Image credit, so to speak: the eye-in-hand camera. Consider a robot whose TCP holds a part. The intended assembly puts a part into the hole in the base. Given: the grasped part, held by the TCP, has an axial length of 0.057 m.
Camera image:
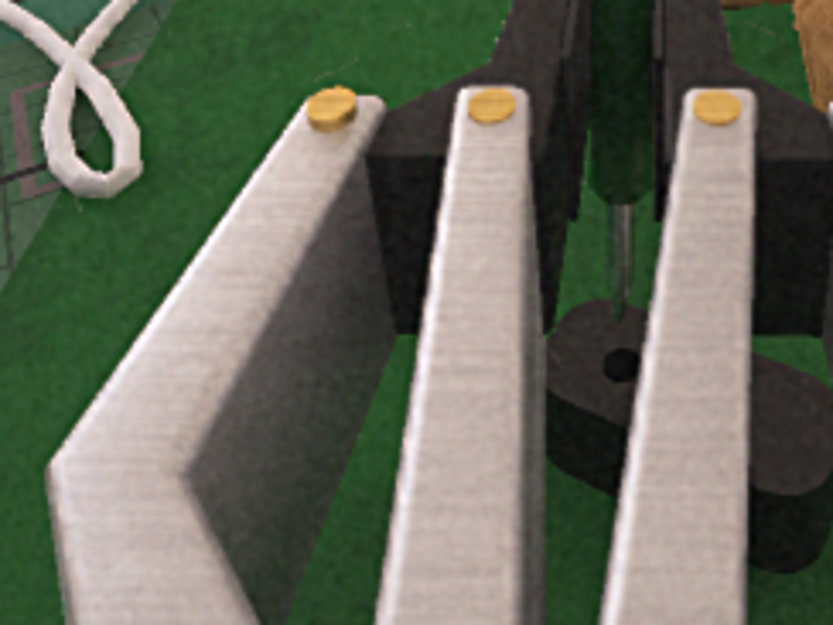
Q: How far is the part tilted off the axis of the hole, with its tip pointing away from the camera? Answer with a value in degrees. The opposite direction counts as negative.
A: -23

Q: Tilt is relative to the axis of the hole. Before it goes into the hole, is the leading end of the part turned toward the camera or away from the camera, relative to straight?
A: toward

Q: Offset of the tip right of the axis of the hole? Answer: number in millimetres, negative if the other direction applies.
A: -0.4

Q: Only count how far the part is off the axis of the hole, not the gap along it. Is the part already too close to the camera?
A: Yes

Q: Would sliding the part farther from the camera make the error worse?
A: No

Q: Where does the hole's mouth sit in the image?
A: (622, 365)

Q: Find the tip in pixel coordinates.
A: (618, 321)

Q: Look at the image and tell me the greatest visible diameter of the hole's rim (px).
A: 40

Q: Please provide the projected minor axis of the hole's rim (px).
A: 34

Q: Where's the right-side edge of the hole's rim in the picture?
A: (642, 364)

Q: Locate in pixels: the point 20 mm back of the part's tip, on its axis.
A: (621, 170)

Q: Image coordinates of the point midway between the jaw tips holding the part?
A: (624, 4)

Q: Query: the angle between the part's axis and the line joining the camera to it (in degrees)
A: 67

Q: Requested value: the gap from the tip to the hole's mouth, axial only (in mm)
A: 11.2

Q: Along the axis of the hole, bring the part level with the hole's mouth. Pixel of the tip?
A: (619, 382)

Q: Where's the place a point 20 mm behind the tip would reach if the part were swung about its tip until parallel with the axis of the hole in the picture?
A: (616, 201)
